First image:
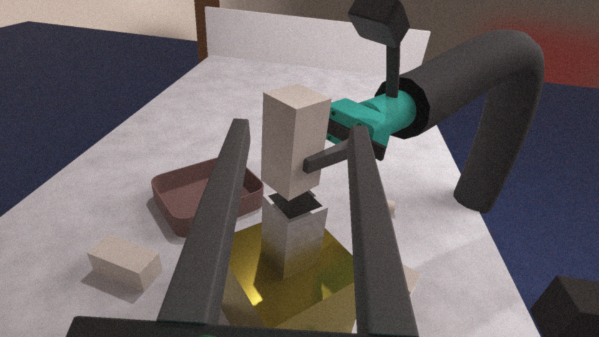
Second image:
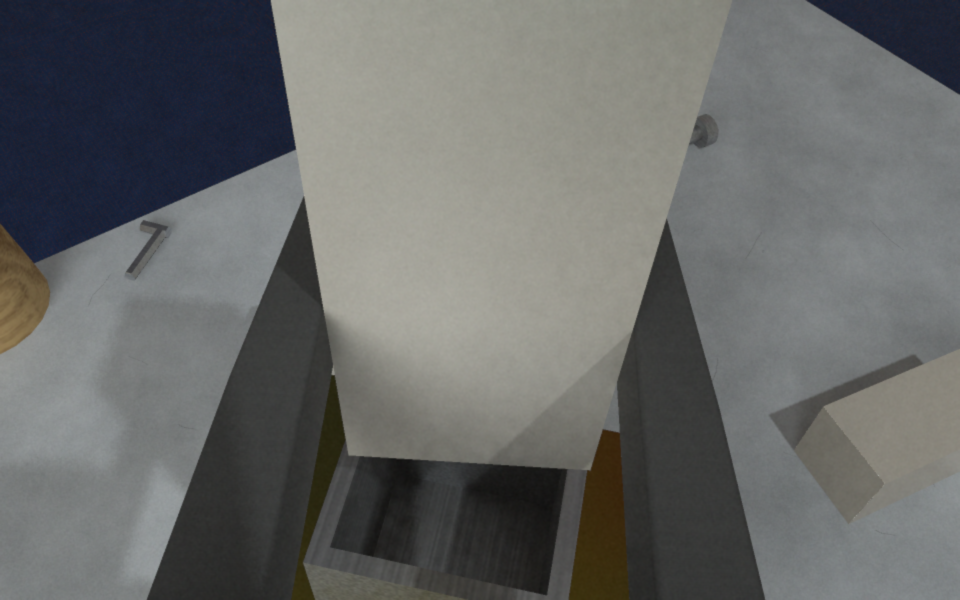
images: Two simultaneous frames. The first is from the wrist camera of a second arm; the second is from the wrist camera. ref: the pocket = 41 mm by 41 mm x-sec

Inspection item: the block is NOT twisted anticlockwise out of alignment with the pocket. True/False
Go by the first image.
False
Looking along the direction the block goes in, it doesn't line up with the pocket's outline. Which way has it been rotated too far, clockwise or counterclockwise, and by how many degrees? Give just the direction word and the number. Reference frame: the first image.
counterclockwise 9
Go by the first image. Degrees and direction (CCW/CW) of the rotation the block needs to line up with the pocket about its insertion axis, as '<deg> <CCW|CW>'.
9 CW
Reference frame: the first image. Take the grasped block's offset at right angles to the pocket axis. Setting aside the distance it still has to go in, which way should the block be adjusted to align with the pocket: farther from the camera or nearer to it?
Farther
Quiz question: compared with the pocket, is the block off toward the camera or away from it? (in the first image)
Toward it
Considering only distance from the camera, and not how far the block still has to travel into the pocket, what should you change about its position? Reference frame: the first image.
Move it farther from the camera
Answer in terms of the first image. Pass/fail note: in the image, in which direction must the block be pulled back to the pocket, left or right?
Right
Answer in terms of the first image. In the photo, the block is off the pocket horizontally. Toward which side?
The left side
